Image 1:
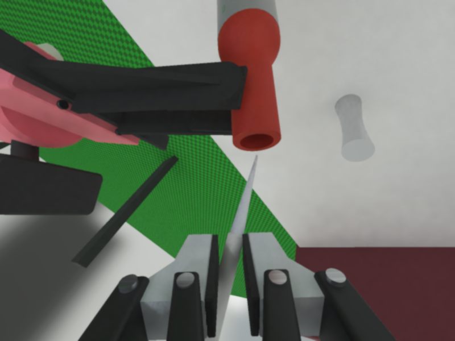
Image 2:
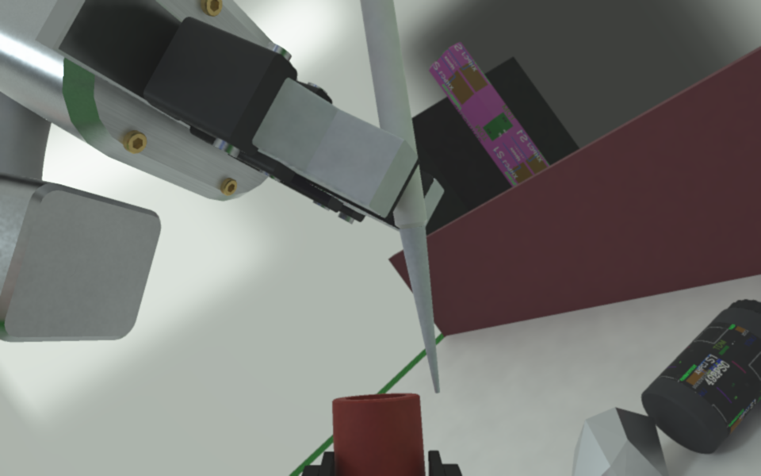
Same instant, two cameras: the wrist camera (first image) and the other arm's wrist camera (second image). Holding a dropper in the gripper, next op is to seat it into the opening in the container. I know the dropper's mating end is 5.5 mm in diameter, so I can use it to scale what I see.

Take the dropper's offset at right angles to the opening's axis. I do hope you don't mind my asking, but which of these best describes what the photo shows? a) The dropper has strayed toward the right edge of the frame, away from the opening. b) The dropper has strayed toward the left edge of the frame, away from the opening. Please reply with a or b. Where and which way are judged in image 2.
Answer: a

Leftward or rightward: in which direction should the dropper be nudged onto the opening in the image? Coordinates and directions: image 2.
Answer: Leftward
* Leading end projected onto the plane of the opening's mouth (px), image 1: [257, 154]
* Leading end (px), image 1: [257, 155]
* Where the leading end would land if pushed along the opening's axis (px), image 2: [437, 393]
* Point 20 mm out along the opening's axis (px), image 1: [260, 192]
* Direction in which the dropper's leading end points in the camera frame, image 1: [0.28, -0.91, 0.29]
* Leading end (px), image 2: [437, 392]
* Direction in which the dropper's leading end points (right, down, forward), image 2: [0.16, 0.99, 0.05]
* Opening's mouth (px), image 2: [375, 396]

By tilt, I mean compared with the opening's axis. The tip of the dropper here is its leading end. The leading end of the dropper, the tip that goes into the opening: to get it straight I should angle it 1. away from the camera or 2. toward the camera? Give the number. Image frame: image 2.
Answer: 2

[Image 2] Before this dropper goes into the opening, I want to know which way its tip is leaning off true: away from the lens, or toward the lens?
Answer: Away from the lens
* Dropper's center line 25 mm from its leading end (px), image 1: [243, 208]

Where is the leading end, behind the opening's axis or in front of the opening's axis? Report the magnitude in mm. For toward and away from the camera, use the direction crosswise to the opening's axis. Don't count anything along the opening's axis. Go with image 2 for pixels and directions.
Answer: 2 mm in front
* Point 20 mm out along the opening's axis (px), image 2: [371, 303]

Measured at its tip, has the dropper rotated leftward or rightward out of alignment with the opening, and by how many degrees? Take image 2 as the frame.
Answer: Rightward, 5°

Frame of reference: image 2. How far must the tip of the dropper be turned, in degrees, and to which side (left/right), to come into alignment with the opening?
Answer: 5 degrees, left
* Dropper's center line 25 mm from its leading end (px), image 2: [419, 276]
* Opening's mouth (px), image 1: [256, 142]
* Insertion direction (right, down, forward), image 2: [0.06, 0.97, -0.24]

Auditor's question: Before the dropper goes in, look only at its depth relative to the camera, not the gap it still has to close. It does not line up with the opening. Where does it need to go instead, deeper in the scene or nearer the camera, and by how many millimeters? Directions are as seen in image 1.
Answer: Nearer the camera, 13 mm

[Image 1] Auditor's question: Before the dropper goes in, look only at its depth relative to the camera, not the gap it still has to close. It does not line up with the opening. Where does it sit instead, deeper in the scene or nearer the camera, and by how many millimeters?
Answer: Deeper in the scene, 13 mm
